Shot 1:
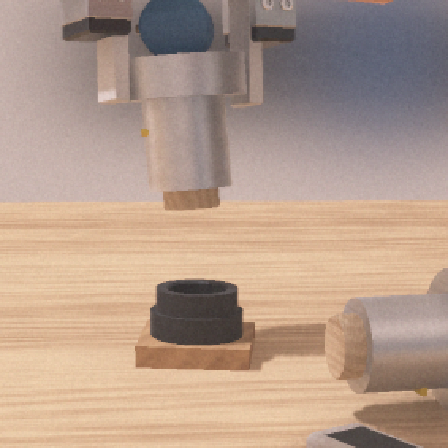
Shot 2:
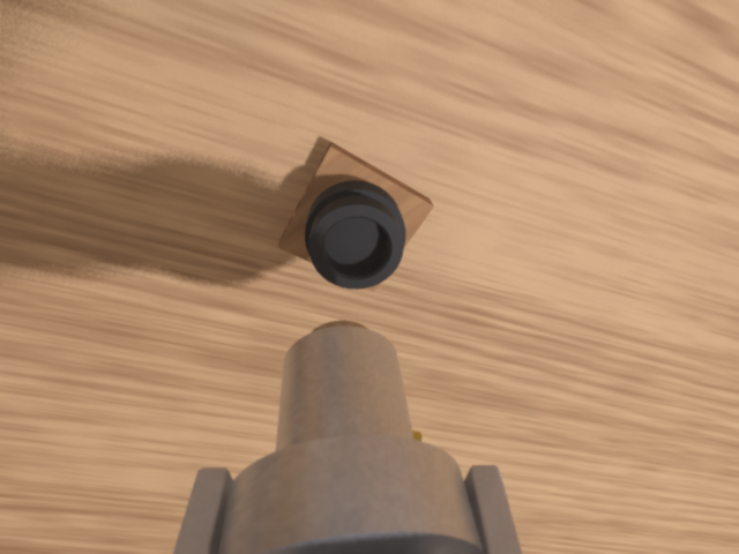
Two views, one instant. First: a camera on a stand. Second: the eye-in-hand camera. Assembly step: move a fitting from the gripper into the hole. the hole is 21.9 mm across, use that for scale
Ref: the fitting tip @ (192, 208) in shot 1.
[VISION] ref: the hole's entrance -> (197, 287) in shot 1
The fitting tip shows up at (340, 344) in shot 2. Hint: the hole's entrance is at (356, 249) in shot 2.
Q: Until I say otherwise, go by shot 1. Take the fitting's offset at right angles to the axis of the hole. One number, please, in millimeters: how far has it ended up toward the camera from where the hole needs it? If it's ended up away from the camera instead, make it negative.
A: -18.3 mm
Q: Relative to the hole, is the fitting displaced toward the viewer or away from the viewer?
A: Away from the viewer
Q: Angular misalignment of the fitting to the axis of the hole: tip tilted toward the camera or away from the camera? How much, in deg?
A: toward, 7 degrees
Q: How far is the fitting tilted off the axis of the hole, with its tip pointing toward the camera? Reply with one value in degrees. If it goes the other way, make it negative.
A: 7
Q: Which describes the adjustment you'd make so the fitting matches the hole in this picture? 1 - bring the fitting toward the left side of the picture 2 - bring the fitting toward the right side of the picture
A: 2
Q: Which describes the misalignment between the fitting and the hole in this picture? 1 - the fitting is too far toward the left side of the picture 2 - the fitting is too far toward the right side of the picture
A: 1
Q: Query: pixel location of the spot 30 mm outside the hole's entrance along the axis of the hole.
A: (197, 207)
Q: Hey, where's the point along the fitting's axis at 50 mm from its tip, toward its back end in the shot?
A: (181, 73)
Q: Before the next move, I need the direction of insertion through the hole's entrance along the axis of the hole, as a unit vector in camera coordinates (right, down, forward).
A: [-0.03, 0.95, 0.32]
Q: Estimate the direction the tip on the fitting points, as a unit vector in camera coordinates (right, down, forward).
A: [0.07, 0.97, 0.21]
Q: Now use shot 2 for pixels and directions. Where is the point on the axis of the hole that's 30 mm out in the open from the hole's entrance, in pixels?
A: (361, 301)
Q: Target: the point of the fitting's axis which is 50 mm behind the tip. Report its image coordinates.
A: (350, 542)
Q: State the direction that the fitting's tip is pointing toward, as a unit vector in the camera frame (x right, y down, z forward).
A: [-0.10, -0.64, 0.77]
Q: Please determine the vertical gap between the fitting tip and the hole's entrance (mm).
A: 26.8 mm
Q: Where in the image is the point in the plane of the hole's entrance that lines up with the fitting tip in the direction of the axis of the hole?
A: (339, 294)
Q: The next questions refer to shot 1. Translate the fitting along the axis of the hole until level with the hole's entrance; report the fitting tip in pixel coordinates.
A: (192, 277)
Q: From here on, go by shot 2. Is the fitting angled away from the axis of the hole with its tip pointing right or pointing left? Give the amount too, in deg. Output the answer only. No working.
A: left, 1 degree
